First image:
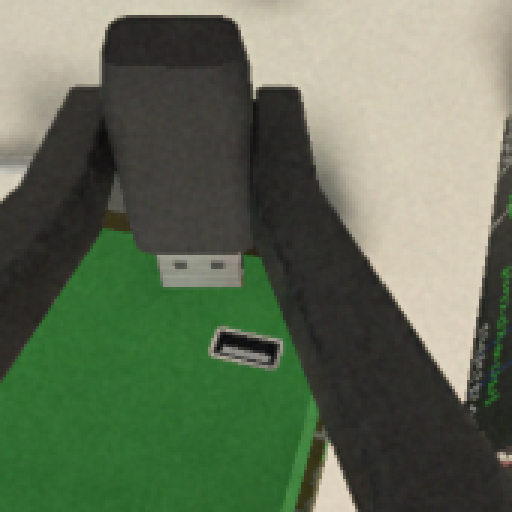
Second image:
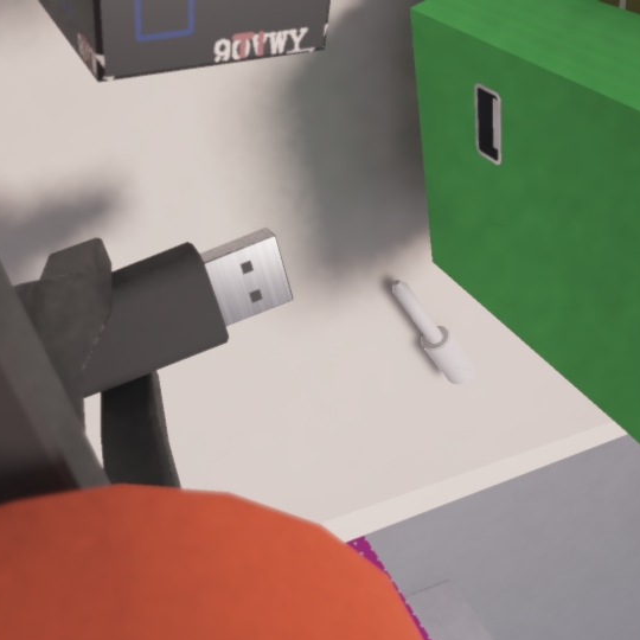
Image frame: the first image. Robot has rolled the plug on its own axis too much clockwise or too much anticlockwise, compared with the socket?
anticlockwise
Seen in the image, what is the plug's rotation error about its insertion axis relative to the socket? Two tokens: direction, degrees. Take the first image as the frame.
anticlockwise 15
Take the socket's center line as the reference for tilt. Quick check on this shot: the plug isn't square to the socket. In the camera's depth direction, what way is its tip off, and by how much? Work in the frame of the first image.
Toward the camera, 2°
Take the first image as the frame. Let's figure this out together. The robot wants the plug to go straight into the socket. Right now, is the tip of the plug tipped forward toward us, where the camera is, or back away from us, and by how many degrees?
Forward toward us, 2 degrees.
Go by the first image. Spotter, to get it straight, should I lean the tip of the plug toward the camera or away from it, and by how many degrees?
Away from the camera, 2°
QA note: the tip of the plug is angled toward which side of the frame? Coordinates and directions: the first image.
Left
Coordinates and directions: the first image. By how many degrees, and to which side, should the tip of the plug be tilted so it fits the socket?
4° to the right
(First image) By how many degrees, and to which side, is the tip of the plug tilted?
4° to the left
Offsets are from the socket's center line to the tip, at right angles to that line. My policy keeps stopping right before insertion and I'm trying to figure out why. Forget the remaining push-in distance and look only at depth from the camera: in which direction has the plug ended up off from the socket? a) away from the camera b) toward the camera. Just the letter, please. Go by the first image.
b
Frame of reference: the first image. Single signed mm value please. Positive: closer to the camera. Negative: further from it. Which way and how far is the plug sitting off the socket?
8.8
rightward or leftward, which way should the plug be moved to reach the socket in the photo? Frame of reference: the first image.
rightward
